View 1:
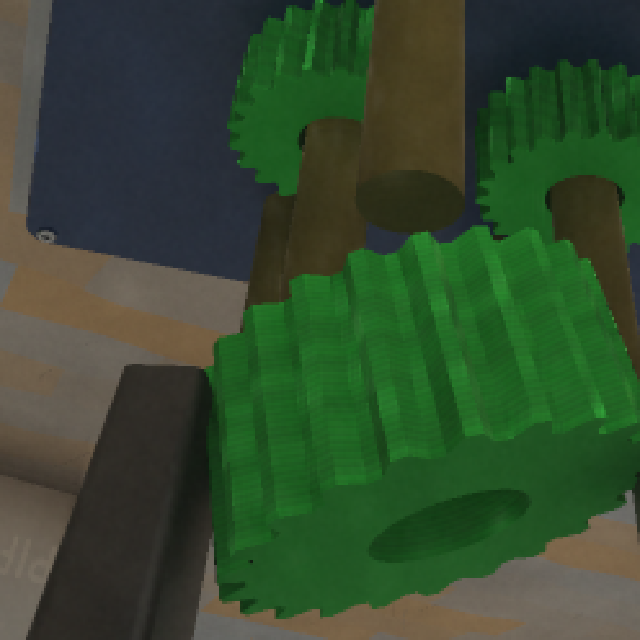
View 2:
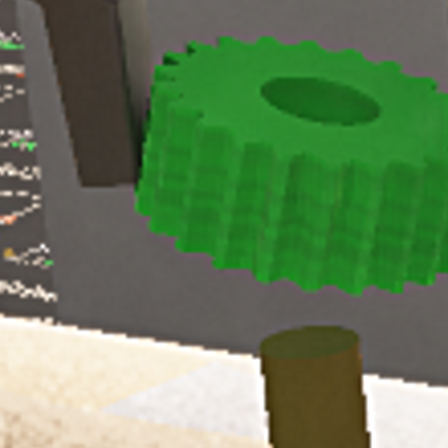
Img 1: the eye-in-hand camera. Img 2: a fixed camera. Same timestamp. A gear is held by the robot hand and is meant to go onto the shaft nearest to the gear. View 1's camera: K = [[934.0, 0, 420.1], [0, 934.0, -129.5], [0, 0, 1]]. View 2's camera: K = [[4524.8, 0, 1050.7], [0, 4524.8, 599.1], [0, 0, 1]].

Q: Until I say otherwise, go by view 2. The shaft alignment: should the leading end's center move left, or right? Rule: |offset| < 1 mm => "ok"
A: ok

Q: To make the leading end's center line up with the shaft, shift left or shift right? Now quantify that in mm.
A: 0 mm

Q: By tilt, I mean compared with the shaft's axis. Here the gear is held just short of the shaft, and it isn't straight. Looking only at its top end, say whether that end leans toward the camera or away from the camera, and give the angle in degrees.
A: Toward the camera, 6°

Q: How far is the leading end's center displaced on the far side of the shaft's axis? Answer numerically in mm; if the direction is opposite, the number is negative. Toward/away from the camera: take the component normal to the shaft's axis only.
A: 0

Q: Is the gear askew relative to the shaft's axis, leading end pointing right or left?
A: left
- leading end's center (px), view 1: [406, 339]
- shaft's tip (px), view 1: [409, 203]
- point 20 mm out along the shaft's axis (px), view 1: [401, 381]
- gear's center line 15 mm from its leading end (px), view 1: [445, 504]
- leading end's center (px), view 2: [298, 224]
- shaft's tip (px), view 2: [309, 342]
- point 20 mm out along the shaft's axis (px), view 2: [292, 191]
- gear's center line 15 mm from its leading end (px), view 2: [318, 114]
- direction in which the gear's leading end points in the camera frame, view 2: [-0.24, 0.88, 0.42]
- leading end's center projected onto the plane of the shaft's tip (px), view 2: [311, 342]
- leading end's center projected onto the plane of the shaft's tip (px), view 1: [412, 204]

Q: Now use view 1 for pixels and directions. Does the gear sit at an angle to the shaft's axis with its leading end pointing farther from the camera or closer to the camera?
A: closer

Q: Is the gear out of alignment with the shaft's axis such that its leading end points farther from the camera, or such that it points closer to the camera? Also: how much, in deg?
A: closer, 2 degrees
